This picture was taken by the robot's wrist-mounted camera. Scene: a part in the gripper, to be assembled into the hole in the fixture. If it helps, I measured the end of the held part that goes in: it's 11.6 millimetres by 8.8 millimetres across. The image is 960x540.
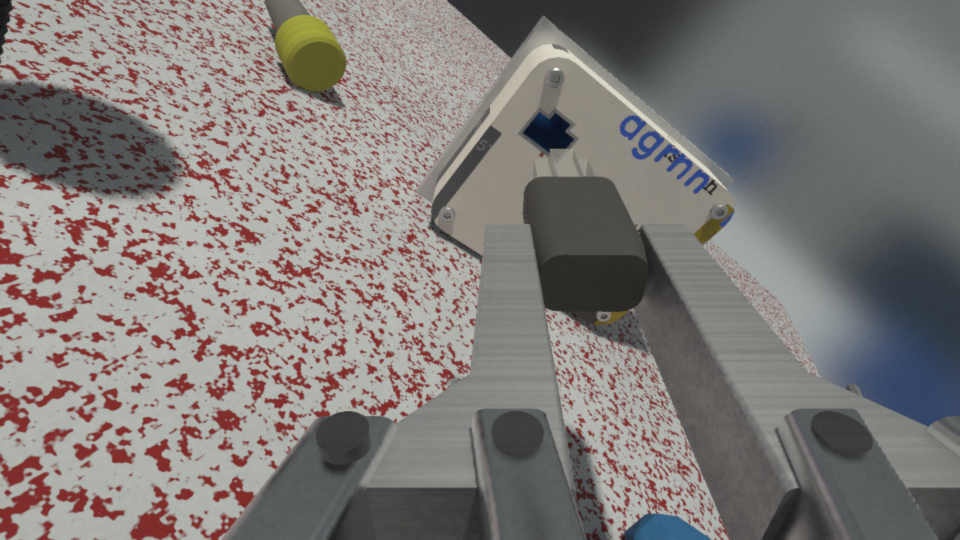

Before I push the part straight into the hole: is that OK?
No. Turn the part 36° clockwise, as seen from its back end. Then slide it straight in.
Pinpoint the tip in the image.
(559, 172)
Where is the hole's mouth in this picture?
(548, 136)
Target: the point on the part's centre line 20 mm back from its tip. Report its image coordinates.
(571, 214)
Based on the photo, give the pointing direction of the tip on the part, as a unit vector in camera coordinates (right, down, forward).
[0.01, -0.55, 0.83]
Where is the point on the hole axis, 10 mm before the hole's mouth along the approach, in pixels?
(552, 149)
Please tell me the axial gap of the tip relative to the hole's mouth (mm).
23.8
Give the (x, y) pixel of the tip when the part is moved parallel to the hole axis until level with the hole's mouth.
(548, 136)
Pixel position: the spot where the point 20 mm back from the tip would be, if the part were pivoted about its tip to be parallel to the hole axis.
(571, 214)
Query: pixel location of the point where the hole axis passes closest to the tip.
(559, 172)
